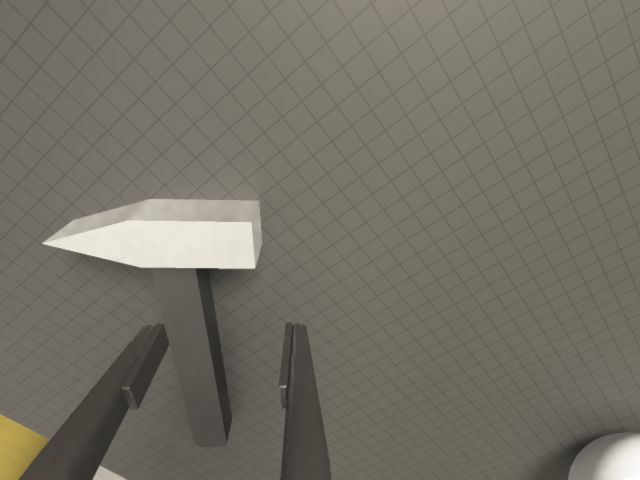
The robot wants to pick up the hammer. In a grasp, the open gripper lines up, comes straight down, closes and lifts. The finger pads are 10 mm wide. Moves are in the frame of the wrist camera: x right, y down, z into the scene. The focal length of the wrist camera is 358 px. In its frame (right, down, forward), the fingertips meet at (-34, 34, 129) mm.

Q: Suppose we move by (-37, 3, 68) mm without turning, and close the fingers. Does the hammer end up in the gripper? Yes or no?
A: Yes

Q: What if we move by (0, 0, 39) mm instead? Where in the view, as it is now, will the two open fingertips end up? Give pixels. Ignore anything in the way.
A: (202, 311) and (294, 311)

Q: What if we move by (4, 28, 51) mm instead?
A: (217, 362) and (303, 361)

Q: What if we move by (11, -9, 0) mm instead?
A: (198, 308) and (317, 307)
